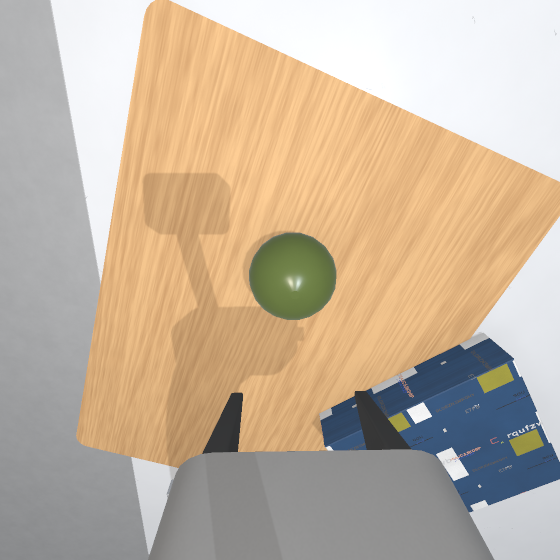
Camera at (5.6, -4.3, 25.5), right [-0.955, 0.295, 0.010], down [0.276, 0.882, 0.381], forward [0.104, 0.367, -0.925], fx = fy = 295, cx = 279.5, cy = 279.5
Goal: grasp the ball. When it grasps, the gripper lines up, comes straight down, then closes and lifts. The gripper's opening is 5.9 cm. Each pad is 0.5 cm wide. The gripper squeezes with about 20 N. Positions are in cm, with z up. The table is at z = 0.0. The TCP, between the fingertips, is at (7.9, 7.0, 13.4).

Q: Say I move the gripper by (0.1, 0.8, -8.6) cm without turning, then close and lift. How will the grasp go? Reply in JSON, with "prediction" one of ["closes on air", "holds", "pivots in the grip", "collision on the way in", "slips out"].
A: {"prediction": "closes on air"}

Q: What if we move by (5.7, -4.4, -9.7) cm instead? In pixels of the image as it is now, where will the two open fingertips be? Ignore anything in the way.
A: (169, 281) and (243, 280)

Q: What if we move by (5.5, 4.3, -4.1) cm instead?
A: (197, 415) and (278, 413)

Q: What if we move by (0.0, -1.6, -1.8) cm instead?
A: (236, 350) and (341, 349)

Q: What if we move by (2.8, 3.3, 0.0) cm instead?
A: (216, 448) and (317, 447)

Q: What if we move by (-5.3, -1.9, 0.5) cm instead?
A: (333, 347) and (458, 345)

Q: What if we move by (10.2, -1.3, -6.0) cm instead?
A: (115, 354) and (195, 352)

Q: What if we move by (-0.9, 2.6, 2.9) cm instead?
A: (274, 477) and (400, 475)

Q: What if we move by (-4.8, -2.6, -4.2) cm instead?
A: (309, 293) and (406, 292)
